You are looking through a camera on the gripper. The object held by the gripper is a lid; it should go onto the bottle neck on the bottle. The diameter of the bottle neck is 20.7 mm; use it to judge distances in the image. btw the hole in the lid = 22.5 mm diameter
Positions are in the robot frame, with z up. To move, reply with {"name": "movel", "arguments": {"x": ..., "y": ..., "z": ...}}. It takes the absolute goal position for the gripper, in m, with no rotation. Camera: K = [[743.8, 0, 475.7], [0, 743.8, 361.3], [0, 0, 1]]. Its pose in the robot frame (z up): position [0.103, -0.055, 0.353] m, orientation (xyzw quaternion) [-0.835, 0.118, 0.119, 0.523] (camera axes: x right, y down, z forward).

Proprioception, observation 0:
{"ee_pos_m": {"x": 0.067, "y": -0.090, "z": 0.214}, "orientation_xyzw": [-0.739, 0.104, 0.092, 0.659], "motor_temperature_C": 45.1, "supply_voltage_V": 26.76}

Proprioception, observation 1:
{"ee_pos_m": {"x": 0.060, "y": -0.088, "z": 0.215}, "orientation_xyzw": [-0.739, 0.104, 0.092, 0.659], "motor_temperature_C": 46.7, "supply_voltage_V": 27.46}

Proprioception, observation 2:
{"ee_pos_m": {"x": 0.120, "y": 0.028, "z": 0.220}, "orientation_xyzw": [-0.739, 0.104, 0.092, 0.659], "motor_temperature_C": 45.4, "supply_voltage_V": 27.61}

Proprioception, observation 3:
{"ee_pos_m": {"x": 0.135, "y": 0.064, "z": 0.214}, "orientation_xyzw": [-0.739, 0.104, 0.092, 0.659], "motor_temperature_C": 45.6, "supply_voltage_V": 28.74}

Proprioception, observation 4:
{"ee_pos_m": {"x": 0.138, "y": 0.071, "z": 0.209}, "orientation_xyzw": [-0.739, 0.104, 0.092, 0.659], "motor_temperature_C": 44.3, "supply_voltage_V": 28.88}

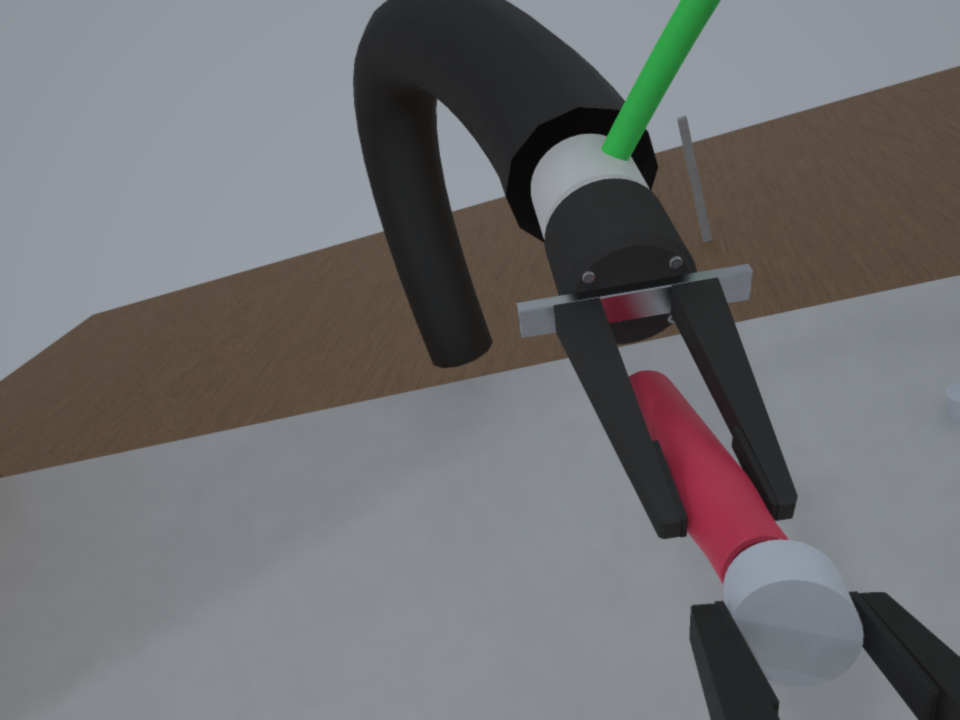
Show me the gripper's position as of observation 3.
{"x": 0.135, "y": 0.064, "z": 0.214}
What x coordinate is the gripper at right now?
0.138
